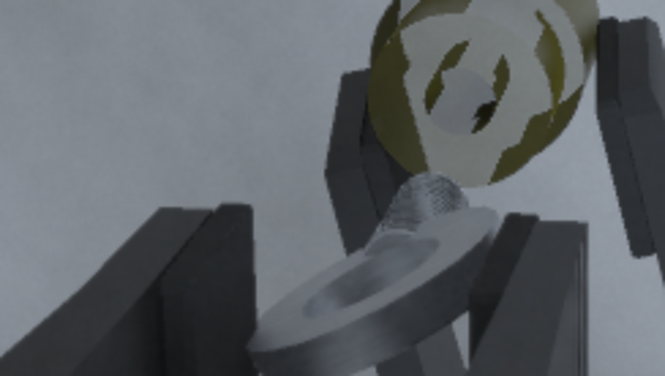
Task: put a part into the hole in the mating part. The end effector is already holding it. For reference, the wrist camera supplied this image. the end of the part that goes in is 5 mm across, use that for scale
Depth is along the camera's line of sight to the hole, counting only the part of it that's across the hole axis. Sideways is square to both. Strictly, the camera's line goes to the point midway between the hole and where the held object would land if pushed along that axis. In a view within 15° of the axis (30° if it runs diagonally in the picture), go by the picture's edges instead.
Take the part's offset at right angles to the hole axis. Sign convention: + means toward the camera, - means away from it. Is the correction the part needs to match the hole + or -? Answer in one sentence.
The correction is -.

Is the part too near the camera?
Yes

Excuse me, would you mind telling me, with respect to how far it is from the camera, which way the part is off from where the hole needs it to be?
Too near the camera

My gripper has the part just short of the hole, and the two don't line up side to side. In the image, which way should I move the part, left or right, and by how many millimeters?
Left, 1.6 mm

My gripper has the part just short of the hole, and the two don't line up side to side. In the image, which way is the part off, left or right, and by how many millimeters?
Right, 1.6 mm
